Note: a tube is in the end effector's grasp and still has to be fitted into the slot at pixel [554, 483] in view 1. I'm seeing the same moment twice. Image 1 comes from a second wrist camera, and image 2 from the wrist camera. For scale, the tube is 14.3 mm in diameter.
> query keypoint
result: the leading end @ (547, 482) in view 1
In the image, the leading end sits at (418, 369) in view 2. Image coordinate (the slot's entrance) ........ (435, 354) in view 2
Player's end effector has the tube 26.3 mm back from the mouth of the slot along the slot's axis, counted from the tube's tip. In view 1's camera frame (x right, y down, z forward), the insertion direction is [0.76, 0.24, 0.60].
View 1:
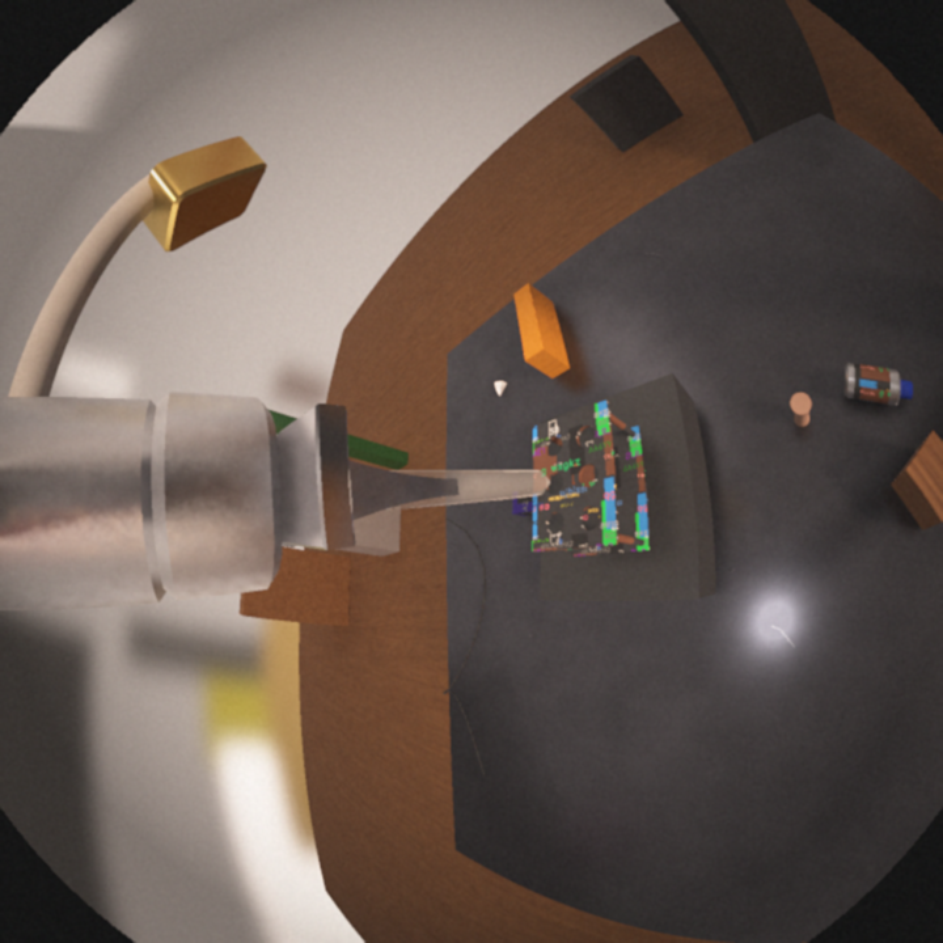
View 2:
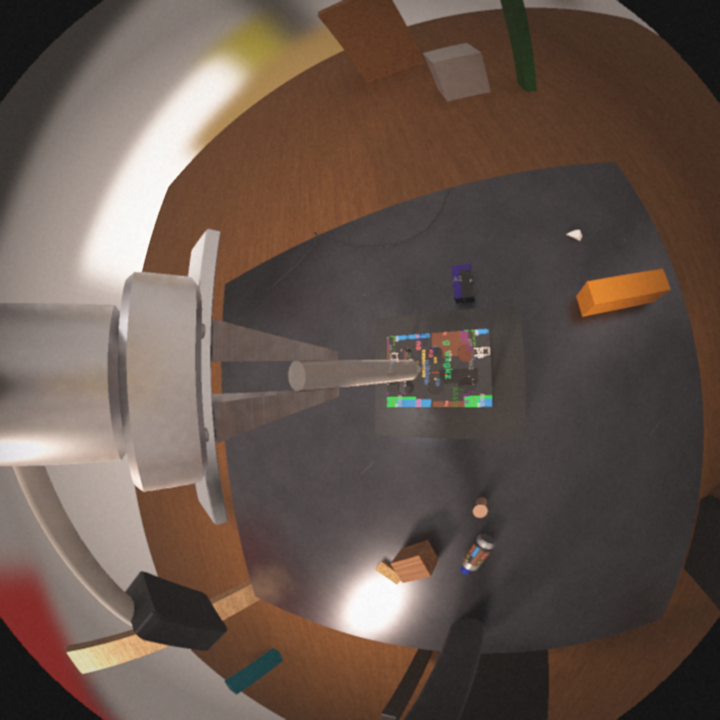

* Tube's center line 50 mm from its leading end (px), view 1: (494, 485)
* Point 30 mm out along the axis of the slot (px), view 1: (525, 473)
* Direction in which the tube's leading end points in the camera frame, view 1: [0.68, 0.00, 0.74]
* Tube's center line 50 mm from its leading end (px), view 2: (378, 371)
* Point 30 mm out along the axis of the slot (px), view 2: (427, 349)
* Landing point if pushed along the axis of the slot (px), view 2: (426, 371)
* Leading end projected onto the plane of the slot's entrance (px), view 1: (572, 491)
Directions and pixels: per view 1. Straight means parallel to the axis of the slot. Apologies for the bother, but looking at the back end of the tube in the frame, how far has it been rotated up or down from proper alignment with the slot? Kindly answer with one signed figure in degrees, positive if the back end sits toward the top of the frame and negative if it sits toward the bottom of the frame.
-11°
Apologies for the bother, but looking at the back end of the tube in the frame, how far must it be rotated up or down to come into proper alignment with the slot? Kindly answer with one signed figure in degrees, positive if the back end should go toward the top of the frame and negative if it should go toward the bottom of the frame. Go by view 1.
+11°
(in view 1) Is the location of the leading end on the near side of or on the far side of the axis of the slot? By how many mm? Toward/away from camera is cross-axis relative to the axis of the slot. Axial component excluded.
Near side, 16.5 mm
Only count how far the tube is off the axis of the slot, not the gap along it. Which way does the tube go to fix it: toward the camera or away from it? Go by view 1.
Away from the camera, 16.5 mm.
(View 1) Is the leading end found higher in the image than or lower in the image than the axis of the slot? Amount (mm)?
Lower, 0.6 mm
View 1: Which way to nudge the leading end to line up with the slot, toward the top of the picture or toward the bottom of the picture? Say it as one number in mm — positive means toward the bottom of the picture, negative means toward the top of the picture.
-0.6
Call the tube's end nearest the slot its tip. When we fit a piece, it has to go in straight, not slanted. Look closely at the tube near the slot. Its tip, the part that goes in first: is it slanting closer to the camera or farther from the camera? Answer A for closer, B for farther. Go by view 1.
B
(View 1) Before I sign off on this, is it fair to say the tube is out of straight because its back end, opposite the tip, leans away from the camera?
No
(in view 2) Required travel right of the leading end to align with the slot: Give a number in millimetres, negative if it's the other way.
7.9
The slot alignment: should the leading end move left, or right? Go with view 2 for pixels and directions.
Right
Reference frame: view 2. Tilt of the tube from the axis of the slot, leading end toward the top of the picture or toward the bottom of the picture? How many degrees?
Up, 6°
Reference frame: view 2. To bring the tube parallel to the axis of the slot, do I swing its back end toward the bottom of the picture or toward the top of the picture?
Up
